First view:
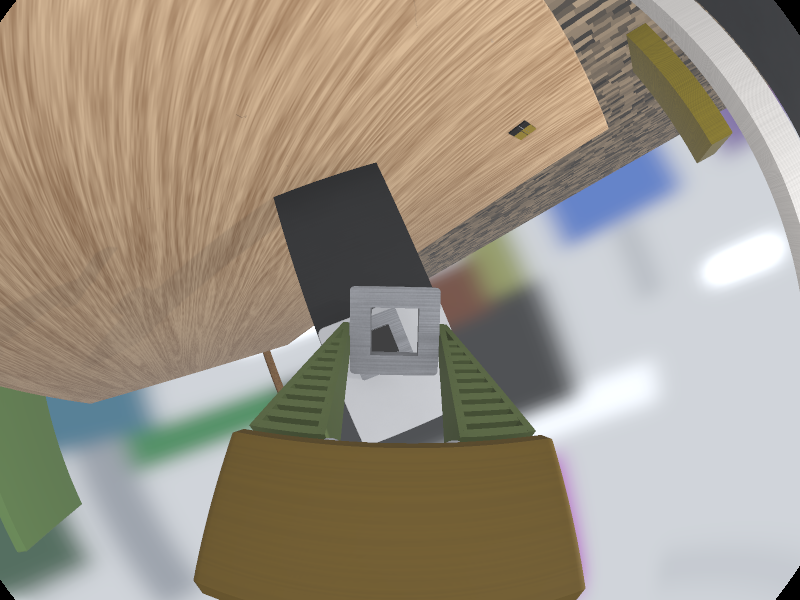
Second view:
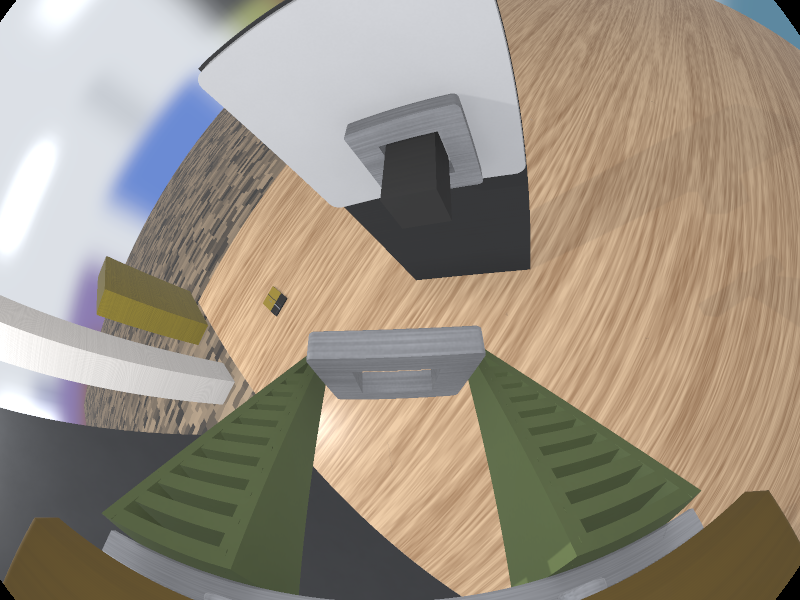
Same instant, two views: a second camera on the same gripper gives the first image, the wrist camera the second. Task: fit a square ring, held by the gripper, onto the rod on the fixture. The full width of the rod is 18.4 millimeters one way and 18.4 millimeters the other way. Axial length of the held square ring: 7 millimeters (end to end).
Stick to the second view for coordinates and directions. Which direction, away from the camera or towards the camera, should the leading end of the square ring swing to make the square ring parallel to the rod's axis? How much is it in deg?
14° towards
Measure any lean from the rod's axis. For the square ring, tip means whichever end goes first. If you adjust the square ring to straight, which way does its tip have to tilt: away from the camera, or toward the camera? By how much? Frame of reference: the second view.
Toward the camera, 14 degrees
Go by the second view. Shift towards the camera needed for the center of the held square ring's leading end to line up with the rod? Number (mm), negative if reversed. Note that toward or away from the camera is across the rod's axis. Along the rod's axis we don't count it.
5.1
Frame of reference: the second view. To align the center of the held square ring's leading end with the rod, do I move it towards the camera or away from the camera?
towards
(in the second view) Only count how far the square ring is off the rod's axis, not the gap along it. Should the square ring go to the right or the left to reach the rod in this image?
The right
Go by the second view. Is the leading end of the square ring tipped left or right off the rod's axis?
left
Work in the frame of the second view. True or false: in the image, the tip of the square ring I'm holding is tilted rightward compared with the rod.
False
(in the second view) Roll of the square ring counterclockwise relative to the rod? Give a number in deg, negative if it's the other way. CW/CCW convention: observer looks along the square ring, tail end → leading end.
-23
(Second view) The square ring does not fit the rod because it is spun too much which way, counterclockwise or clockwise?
clockwise
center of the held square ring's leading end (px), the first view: (394, 329)
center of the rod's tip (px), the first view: (380, 342)
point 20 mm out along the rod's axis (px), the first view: (382, 341)
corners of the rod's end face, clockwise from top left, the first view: (361, 334), (388, 324), (399, 350), (372, 361)
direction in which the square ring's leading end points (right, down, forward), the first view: [0.00, -0.07, 1.00]
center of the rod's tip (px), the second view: (417, 210)
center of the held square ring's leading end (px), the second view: (396, 359)
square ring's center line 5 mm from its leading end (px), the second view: (396, 376)
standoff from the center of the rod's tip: 47.3 mm
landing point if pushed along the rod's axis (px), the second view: (403, 218)
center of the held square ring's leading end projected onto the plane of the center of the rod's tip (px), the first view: (387, 334)
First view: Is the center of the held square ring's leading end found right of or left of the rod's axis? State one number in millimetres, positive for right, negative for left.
4.7
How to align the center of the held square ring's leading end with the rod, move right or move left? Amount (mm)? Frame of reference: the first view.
4.7 mm left
